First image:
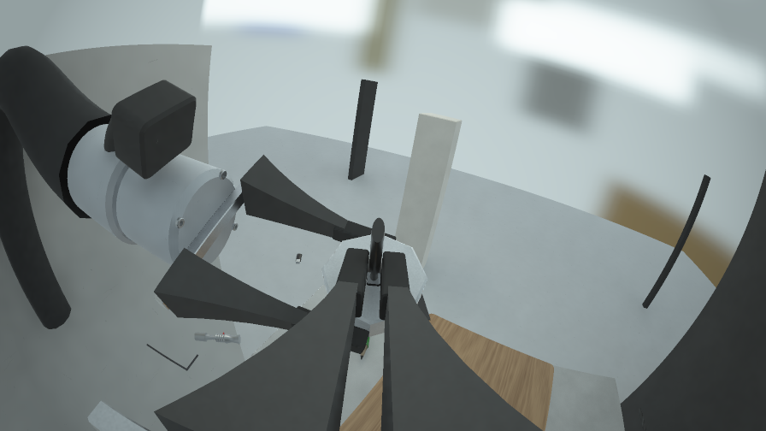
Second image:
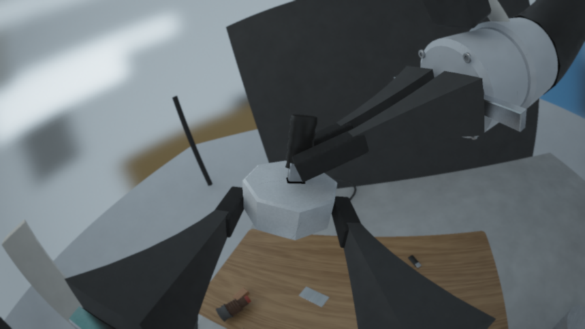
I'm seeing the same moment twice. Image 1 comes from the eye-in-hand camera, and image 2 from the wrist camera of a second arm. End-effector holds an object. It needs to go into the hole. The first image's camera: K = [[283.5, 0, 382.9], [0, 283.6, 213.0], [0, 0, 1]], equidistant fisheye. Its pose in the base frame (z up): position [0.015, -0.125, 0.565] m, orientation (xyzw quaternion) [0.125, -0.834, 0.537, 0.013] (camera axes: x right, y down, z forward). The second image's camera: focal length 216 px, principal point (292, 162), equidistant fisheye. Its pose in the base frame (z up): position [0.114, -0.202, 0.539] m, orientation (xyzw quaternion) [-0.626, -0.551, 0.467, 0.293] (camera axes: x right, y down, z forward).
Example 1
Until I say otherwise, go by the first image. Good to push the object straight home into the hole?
Yes. It's lined up and straight, so push it straight in.

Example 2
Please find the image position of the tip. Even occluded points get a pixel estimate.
(373, 275)

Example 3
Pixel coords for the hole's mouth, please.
(374, 276)

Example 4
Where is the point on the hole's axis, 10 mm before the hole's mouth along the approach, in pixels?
(375, 263)

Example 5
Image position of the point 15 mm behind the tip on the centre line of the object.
(375, 254)

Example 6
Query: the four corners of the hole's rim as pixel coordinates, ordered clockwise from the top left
(368, 267), (381, 268), (380, 286), (366, 285)

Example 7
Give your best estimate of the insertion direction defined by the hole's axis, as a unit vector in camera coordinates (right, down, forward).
[-0.07, 0.69, 0.72]

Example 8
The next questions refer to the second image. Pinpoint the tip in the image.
(296, 178)

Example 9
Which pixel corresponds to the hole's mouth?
(295, 180)

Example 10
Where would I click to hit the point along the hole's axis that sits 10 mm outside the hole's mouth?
(298, 161)

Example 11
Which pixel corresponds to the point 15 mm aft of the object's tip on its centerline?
(300, 148)

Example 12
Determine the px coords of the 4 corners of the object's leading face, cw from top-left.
(287, 175), (303, 176), (305, 181), (288, 181)

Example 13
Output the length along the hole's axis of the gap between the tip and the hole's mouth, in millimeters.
1

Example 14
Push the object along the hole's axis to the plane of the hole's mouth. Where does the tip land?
(296, 180)

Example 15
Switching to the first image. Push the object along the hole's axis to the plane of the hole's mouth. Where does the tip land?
(373, 277)
